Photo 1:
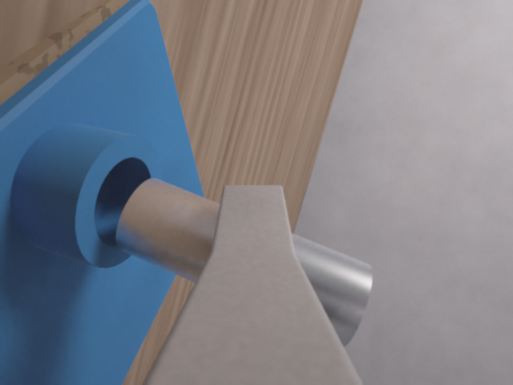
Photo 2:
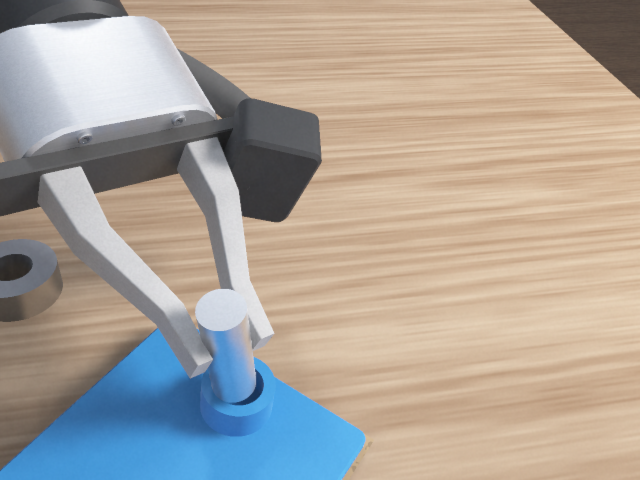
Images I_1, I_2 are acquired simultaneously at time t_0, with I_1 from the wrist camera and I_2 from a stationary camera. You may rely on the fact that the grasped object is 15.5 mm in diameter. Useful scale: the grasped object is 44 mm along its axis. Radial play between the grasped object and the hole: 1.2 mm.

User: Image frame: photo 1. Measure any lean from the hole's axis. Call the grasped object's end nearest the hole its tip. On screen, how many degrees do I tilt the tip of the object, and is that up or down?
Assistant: 8°, down
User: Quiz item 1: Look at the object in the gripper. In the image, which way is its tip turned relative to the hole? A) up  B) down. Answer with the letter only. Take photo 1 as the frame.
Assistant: A
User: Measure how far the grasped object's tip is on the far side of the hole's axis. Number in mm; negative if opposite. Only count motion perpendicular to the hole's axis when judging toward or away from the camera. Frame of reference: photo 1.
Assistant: 2
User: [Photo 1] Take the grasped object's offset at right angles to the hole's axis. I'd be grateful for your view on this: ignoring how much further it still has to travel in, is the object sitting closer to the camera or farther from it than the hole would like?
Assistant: farther
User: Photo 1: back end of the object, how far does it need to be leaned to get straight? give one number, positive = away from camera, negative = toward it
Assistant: -6°
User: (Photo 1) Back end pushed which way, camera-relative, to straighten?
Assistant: Toward the camera.
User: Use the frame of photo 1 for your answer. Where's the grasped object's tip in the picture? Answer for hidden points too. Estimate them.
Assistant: x=140, y=214
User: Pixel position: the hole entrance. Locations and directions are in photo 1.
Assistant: x=126, y=201
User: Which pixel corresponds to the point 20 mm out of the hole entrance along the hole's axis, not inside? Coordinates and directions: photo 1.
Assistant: x=221, y=226
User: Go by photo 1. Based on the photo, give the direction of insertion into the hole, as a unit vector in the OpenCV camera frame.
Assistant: [-0.95, -0.22, 0.22]
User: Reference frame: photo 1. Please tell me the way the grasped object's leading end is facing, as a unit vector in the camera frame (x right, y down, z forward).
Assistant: [-0.92, -0.36, 0.13]
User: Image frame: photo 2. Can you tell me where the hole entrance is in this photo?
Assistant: x=238, y=383
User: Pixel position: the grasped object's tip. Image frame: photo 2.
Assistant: x=234, y=382
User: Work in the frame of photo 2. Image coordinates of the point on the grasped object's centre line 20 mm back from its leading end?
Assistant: x=228, y=352
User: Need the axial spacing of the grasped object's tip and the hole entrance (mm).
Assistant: 3
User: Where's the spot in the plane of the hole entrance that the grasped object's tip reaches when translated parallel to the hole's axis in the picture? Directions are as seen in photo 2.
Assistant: x=233, y=387
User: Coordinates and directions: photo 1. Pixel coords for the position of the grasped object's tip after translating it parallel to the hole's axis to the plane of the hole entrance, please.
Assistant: x=128, y=211
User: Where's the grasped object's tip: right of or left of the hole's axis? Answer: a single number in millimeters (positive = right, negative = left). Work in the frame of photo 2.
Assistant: -2
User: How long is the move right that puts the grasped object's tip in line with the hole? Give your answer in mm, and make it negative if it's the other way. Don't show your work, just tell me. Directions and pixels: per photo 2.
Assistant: 2
